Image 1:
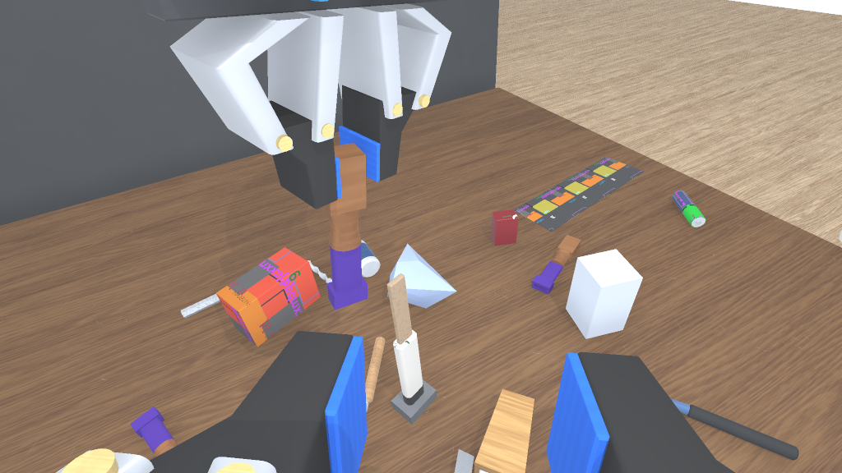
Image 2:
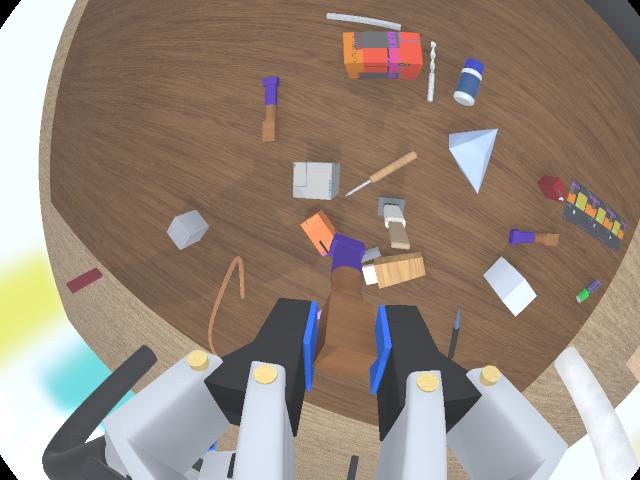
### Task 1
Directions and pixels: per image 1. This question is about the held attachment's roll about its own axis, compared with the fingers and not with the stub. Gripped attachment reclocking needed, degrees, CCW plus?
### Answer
+17.5°
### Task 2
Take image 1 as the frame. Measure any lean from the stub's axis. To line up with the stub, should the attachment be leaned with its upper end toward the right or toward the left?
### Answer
Its upper end should be leaned toward the left.
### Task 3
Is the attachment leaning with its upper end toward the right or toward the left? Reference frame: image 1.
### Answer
Its upper end is leaning toward the right.
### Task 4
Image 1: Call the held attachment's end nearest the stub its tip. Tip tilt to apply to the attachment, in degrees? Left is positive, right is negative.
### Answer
-8.6°
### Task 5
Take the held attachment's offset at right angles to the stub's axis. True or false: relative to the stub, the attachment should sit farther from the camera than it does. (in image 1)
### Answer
True
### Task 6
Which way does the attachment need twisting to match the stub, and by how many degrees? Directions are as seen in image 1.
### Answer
Counterclockwise, 17.5°
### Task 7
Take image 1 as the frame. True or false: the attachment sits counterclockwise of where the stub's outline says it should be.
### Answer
False.
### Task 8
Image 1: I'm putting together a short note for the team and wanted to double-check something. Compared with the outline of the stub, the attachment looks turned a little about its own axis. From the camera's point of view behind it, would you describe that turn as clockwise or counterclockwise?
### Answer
Clockwise
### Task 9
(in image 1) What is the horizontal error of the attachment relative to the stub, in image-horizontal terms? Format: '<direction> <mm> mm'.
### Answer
left 25.6 mm
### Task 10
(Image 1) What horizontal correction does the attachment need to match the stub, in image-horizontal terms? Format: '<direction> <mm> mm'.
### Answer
right 25.6 mm
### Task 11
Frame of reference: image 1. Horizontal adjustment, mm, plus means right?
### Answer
25.6 mm
